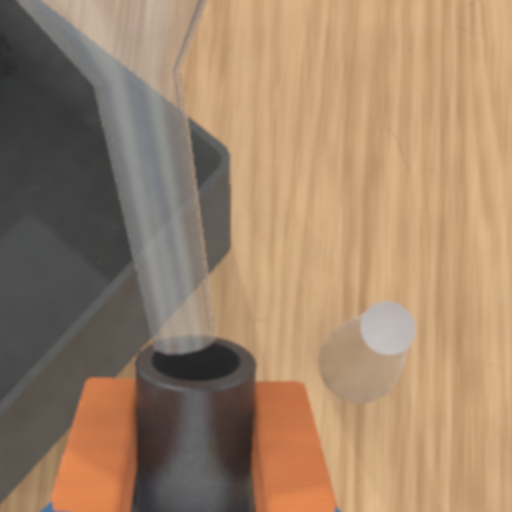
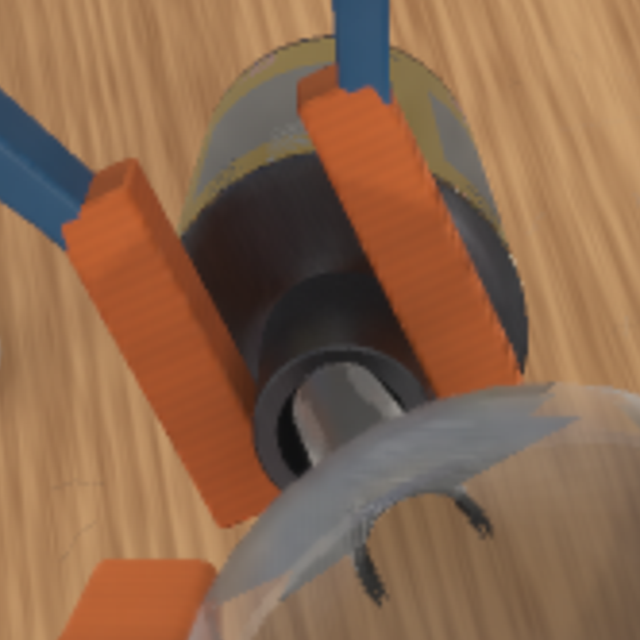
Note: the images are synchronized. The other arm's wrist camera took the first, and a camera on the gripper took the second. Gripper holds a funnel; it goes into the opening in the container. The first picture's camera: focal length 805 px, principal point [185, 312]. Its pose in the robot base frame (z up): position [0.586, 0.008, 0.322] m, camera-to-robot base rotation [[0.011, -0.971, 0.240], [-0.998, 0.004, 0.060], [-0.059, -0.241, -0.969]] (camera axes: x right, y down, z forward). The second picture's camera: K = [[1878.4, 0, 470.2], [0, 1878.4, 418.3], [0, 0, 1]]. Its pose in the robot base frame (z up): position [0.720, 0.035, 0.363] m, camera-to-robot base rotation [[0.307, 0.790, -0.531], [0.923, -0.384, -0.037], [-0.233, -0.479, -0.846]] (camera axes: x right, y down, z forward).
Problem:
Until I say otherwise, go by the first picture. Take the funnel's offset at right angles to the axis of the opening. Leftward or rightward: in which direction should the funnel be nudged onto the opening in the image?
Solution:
Rightward

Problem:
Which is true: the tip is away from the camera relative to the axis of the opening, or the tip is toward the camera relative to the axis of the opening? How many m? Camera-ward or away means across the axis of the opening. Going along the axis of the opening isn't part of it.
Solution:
Toward, 0.005 m

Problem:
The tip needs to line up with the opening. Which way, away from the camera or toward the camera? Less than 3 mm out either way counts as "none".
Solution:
Away

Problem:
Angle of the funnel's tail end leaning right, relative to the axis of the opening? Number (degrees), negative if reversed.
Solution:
-10

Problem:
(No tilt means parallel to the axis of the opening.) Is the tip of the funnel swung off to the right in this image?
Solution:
Yes.

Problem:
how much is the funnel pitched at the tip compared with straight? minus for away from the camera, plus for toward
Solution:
+3°

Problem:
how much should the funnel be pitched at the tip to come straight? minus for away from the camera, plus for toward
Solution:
-3°

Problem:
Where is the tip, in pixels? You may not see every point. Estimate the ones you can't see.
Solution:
[184, 340]

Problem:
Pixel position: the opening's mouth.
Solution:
[195, 360]

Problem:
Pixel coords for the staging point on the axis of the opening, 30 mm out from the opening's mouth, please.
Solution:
[198, 176]

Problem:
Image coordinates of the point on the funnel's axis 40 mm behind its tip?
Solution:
[136, 71]

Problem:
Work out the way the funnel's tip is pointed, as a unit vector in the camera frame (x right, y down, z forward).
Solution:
[0.17, 0.92, 0.34]

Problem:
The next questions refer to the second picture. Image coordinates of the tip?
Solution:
[339, 407]

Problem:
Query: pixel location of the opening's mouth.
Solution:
[343, 432]

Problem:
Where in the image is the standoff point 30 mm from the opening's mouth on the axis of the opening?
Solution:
[345, 549]

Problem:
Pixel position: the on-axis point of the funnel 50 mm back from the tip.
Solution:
[455, 603]

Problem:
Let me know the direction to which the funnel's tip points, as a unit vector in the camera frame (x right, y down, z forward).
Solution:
[-0.25, -0.32, 0.91]

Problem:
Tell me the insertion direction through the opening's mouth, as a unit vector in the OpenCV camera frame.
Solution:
[-0.07, -0.35, 0.93]

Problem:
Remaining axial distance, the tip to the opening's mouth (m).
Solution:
0.006 m

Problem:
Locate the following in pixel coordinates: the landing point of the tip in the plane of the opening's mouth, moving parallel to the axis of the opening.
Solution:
[339, 388]

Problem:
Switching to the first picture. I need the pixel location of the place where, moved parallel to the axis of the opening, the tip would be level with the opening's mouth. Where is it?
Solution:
[184, 373]

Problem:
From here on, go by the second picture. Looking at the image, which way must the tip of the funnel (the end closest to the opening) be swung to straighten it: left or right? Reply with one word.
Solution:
right

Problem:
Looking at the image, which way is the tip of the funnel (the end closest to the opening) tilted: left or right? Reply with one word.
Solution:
left
